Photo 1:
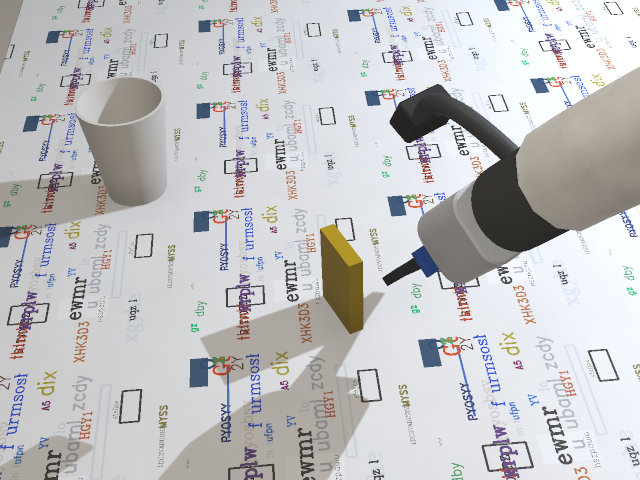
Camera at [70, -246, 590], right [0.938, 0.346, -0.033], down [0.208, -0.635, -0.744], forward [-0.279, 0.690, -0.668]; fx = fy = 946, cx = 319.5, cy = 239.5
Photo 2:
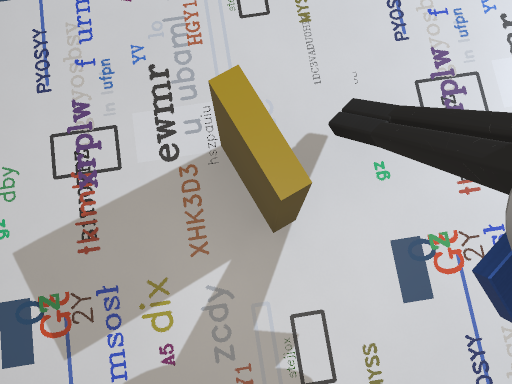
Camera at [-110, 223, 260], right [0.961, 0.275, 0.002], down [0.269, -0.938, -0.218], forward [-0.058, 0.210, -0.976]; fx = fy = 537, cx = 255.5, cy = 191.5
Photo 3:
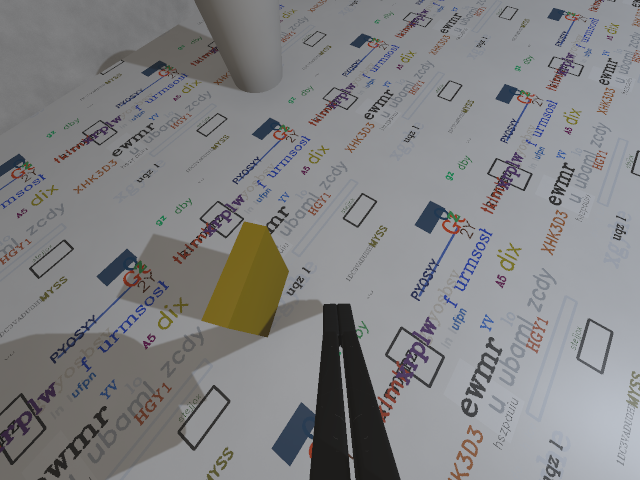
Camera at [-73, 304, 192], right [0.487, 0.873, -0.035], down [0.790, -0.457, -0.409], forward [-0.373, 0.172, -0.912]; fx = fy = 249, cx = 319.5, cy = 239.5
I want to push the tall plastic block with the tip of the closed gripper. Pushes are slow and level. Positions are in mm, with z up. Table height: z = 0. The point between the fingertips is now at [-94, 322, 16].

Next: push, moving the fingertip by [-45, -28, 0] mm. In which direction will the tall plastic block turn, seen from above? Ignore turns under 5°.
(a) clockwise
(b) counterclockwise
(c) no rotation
b

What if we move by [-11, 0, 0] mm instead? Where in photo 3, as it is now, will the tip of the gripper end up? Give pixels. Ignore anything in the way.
[329, 295]
